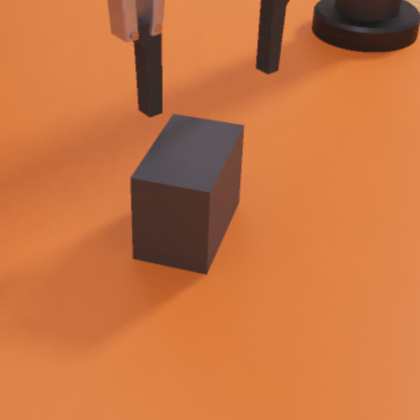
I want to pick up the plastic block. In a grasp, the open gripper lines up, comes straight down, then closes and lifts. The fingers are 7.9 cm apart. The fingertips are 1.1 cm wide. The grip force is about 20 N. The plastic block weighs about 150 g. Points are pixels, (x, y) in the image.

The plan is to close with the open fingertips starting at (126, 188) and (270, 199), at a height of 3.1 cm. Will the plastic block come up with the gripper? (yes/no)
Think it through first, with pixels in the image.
Way in: clear.
The fingers overlap it by 2.3 cm from their tips.
Width at the pads: 4.3 cm
Once gripped, the pads press on it about 5° from head-on.
Weight: about 150 g
Center of mass: (189, 191), 0.8 cm horizontally from the middle of where it's gripped
The pads can hold that.
Answer: yes
